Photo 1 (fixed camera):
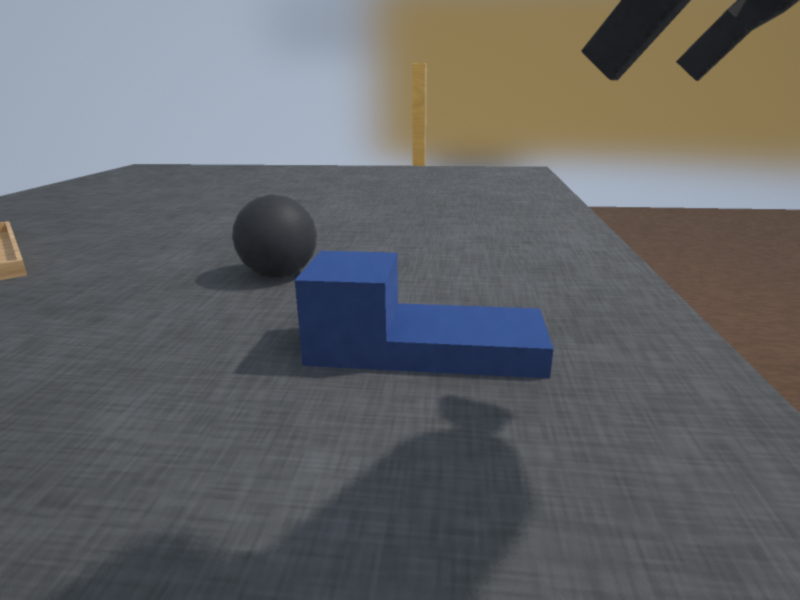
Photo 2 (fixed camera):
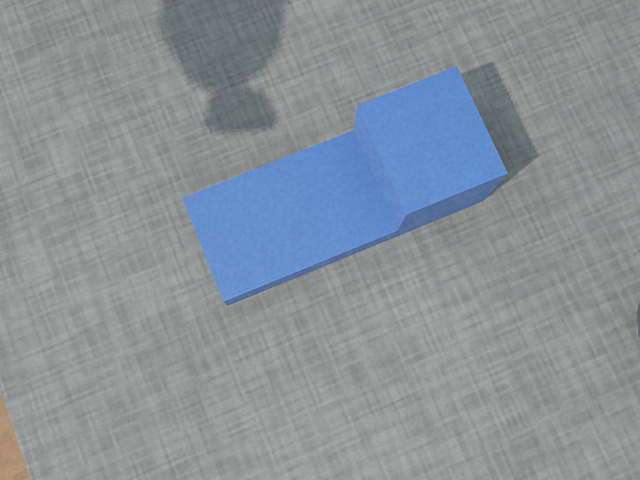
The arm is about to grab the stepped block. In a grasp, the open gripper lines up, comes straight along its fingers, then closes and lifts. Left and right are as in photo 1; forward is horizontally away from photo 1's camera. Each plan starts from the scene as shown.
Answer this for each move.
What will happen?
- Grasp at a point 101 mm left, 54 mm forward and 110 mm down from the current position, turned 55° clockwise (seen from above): It's held firmly, and lifts cleanly.
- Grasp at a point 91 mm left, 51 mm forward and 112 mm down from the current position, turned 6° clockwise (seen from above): It slips out as the fingers close.
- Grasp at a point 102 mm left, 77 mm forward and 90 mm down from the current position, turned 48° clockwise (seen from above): It's held firmly, and lifts cleanly.
